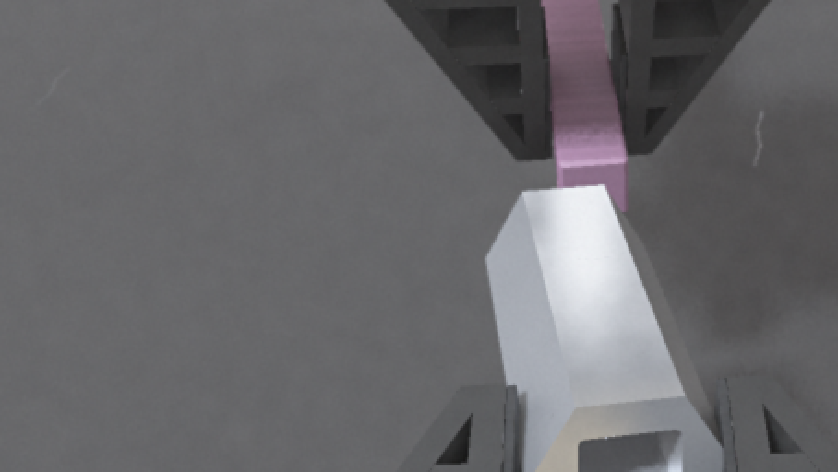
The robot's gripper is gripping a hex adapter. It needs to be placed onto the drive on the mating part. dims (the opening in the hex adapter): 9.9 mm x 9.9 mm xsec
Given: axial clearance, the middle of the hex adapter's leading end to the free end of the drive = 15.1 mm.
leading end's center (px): (565, 250)
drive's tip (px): (594, 190)
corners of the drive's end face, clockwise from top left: (562, 167), (624, 163), (625, 212), (565, 216)
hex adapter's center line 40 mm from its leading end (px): (621, 444)
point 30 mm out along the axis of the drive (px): (616, 345)
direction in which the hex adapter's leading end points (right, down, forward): [-0.18, -0.57, 0.80]
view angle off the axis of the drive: 37.7°
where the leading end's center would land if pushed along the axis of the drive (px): (557, 177)
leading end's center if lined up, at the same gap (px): (604, 263)

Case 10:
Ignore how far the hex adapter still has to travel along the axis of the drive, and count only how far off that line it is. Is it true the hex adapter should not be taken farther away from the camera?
No

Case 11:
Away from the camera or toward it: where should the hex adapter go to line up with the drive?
Away from it

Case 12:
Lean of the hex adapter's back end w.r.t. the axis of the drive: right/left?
right

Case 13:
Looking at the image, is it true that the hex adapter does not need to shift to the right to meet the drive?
No

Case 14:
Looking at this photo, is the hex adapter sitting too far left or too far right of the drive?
It's sitting too far left.

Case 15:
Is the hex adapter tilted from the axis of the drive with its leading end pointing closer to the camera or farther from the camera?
farther

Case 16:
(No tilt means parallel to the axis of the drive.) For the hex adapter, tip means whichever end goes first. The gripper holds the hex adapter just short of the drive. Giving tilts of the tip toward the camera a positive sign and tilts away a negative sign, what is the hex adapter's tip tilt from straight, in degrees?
-11.5°

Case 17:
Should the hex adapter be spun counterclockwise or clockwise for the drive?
Counterclockwise

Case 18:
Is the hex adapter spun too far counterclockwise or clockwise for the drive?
Clockwise
